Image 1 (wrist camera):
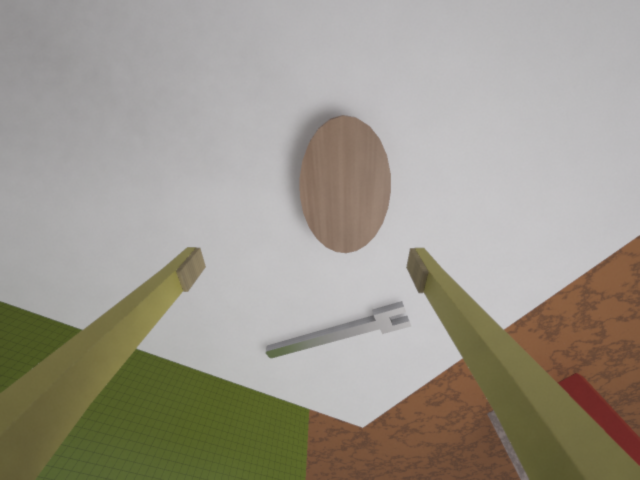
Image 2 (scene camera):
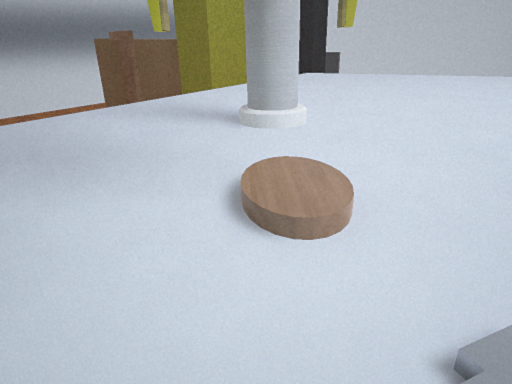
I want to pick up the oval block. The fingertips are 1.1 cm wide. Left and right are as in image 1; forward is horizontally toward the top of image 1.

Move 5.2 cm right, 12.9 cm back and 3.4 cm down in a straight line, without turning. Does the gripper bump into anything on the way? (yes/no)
no
